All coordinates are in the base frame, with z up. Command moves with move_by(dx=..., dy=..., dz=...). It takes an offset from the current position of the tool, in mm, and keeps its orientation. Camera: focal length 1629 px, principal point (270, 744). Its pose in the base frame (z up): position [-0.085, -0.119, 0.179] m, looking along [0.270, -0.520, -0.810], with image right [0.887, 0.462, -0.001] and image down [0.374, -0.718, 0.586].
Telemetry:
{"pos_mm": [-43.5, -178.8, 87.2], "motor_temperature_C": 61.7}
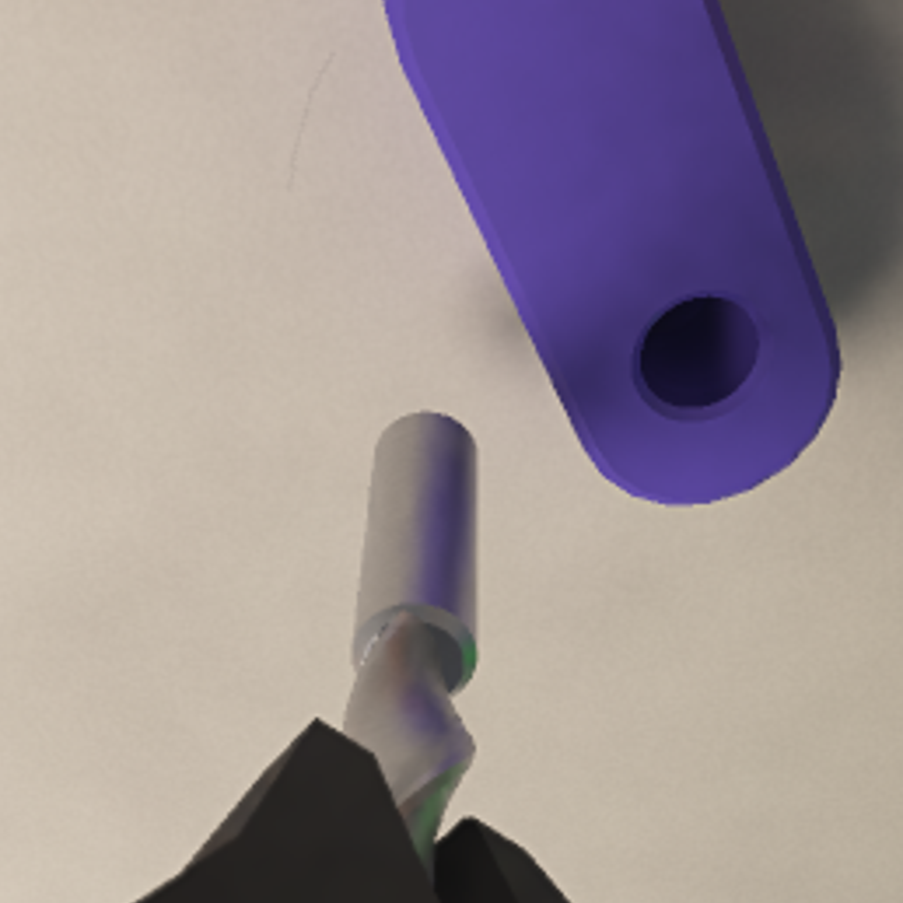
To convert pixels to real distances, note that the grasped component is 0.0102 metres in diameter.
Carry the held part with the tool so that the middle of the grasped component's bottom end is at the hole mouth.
move_by(dx=18.2, dy=20.5, dz=-0.6)

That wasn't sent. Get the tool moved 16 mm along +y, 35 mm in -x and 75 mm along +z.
move_by(dx=-35.0, dy=16.0, dz=75.0)

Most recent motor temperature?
61.7 C
